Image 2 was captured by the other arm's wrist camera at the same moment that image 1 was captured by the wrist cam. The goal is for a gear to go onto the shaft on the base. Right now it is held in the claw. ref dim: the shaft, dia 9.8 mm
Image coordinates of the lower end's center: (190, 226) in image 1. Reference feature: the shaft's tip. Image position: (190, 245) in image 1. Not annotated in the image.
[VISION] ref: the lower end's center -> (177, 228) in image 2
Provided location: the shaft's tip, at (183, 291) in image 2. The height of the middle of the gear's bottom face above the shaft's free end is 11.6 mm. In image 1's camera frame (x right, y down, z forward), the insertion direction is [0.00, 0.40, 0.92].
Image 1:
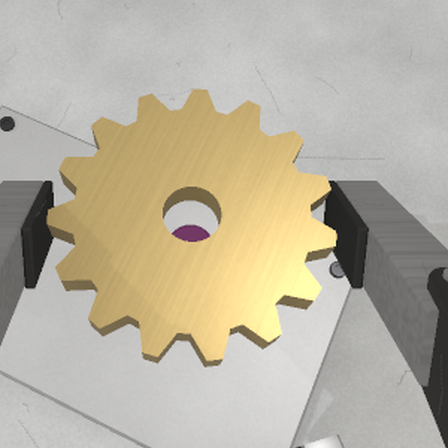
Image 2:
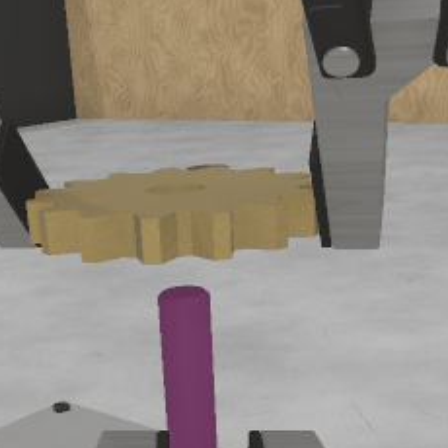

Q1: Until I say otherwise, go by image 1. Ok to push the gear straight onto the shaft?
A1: Yes. It's lined up and straight, so push it straight on.

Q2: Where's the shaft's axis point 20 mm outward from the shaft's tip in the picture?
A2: (194, 211)

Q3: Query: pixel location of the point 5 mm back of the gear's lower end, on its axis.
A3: (191, 217)

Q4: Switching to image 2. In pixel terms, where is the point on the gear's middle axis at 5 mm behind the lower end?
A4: (175, 200)

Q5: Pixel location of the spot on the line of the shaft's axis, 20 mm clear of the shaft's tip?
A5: (176, 181)

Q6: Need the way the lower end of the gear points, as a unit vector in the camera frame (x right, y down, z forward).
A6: [0.06, 0.91, 0.41]

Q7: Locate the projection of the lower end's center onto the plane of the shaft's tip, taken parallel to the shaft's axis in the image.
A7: (181, 291)

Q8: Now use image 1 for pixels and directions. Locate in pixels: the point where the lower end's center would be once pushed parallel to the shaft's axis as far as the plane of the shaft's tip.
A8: (188, 245)
